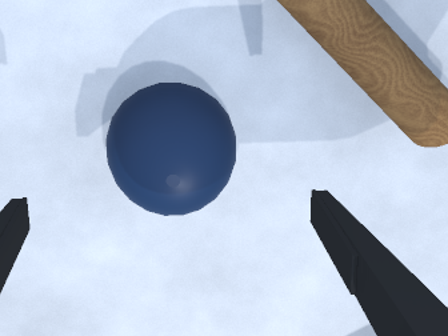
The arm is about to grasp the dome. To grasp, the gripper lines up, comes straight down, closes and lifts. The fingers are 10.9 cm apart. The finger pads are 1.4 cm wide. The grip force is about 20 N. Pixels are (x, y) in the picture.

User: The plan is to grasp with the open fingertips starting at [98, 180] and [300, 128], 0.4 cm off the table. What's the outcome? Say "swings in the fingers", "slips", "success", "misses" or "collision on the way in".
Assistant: success
